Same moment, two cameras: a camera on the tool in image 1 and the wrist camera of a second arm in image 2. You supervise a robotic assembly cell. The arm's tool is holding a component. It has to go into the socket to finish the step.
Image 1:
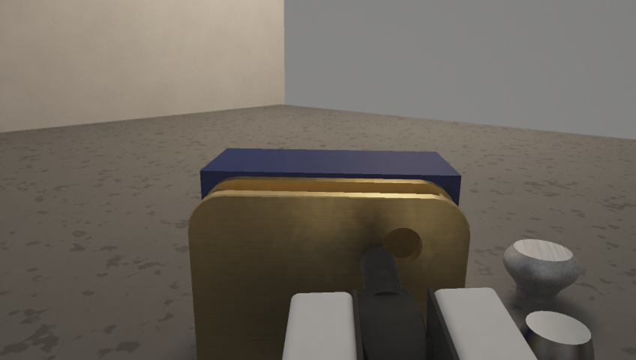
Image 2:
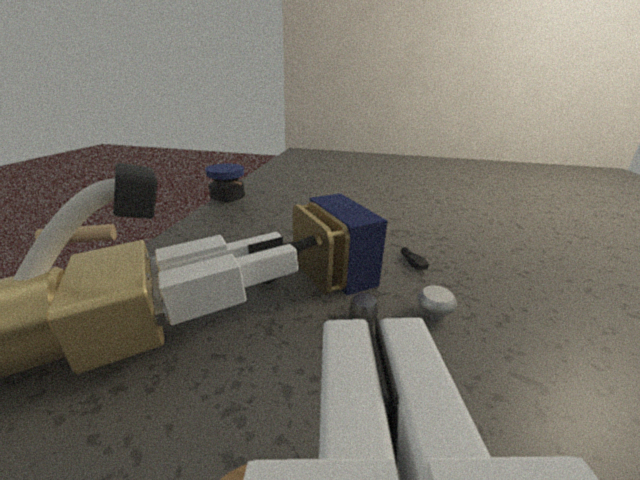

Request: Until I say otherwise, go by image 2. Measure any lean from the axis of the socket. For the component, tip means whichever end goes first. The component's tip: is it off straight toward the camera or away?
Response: Toward, by 4°.
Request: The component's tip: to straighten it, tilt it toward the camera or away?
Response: Away, by 4°.
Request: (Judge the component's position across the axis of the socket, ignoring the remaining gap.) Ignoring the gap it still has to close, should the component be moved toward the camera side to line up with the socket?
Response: Yes
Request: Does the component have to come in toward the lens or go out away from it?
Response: in
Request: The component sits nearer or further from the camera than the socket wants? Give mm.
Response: Further, 7.8 mm.
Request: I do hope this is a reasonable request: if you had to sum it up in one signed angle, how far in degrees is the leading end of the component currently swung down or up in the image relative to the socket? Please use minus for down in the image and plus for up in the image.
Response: +10°
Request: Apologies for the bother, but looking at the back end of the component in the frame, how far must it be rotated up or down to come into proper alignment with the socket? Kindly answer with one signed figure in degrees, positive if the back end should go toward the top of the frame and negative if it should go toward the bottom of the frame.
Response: +10°
